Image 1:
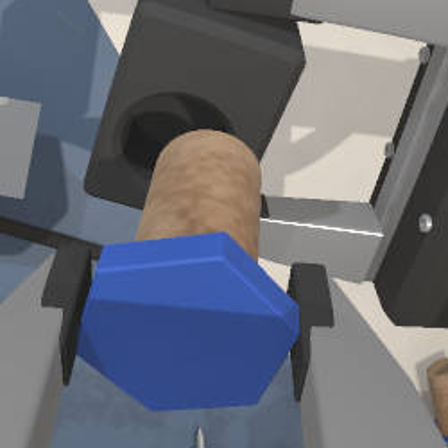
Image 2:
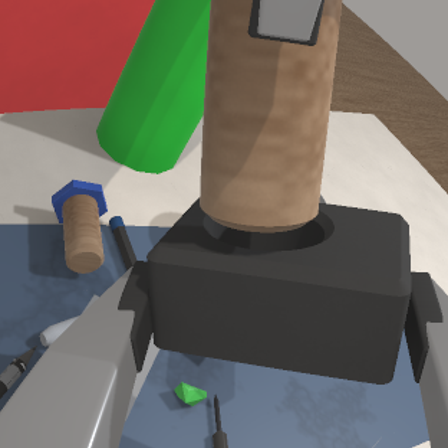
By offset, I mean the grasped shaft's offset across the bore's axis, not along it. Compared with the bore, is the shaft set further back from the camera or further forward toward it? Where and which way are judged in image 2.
Further forward
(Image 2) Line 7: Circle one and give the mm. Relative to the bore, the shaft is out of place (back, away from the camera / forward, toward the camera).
Forward, toward the camera, 8.8 mm
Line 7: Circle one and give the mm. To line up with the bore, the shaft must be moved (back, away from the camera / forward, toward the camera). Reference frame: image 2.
Back, away from the camera, 8.8 mm
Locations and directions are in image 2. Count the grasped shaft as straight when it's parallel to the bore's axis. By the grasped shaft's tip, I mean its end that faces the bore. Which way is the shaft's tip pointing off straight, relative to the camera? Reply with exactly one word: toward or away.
toward
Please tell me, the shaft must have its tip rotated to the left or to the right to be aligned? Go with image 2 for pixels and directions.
To the right.
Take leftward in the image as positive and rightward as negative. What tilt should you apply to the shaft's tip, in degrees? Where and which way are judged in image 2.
-1.5°
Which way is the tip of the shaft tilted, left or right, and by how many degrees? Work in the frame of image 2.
Left, 1.5 degrees
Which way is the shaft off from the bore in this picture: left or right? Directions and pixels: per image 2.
left
